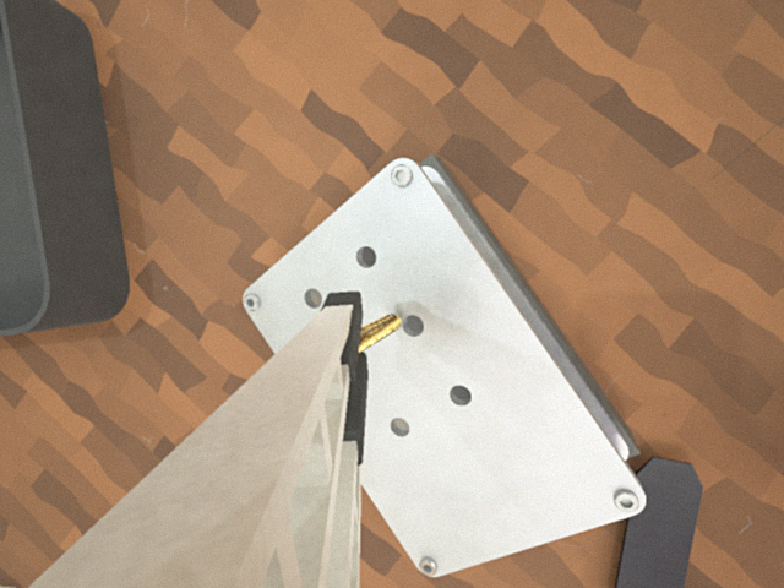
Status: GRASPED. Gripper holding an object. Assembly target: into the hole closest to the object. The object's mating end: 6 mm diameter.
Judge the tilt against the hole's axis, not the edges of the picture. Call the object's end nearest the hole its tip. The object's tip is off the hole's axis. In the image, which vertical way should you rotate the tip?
Up
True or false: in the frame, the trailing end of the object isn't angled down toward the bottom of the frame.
True
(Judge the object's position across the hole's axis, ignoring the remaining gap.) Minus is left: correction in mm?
6 mm
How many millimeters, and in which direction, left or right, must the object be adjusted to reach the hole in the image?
6 mm, right
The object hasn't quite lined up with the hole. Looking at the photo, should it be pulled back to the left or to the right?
It should be pulled back to the right.
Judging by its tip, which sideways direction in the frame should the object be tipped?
Left
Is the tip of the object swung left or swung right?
It's swung right.
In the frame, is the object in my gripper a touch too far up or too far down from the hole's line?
up
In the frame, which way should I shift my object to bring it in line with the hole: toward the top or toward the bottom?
bottom
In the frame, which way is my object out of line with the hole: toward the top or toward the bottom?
top
